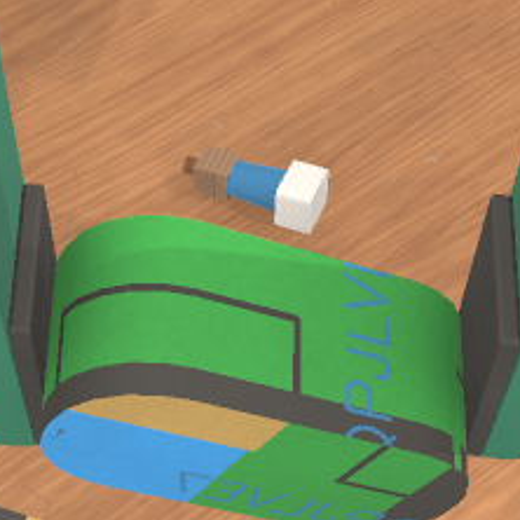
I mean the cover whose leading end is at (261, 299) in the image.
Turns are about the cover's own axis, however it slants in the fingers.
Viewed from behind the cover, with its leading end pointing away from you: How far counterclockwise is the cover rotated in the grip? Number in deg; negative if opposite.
-25
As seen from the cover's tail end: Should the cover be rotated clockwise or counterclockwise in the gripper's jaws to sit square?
Counterclockwise
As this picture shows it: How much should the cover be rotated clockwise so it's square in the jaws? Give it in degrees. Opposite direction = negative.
-25
